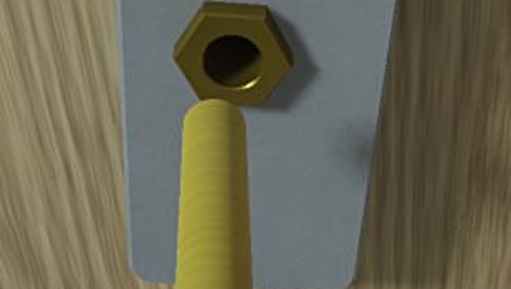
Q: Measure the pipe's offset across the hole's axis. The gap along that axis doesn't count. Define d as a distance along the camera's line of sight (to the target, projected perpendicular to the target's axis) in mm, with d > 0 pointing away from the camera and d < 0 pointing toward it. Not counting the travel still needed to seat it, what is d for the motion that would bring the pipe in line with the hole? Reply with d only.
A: -1.1
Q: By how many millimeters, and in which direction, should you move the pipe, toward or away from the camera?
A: 1.1 mm toward the camera
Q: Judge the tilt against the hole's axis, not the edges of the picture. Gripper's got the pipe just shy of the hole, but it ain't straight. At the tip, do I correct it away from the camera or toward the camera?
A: Toward
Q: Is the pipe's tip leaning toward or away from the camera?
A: It's leaning away from the camera.
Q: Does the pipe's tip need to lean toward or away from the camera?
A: It needs to lean toward the camera.
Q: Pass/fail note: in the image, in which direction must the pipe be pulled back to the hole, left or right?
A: Right
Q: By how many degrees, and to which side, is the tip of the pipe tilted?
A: 3° to the left
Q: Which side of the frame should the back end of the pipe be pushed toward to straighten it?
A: Left
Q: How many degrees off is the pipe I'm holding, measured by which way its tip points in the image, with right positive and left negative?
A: -3°
